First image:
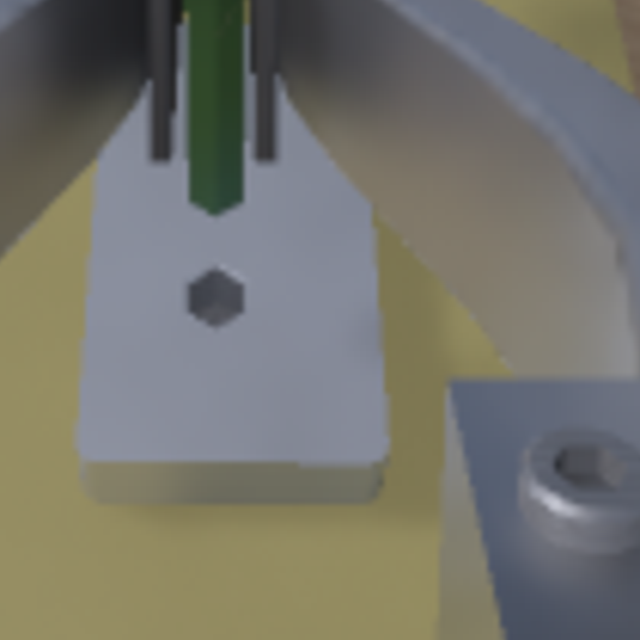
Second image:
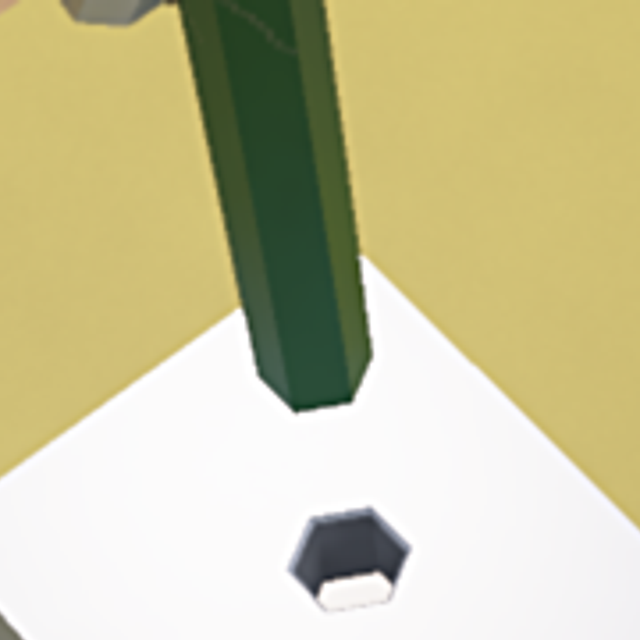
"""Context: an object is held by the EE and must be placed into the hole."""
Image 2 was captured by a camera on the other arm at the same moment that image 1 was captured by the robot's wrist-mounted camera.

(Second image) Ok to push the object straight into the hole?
Yes. It's lined up and straight, so push it straight in.
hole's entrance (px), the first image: [216, 295]
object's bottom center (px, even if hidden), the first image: [216, 191]
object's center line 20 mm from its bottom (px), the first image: [216, 94]
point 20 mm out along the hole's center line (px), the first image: [216, 213]
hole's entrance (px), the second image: [349, 558]
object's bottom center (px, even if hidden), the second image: [316, 370]
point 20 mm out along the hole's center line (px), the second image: [323, 411]
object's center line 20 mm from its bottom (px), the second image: [283, 184]
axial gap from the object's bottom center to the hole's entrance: 25 mm
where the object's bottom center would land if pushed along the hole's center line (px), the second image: [349, 558]
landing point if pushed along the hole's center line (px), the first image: [216, 295]
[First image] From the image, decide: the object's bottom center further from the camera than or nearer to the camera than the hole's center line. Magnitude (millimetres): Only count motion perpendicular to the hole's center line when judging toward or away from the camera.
0 mm
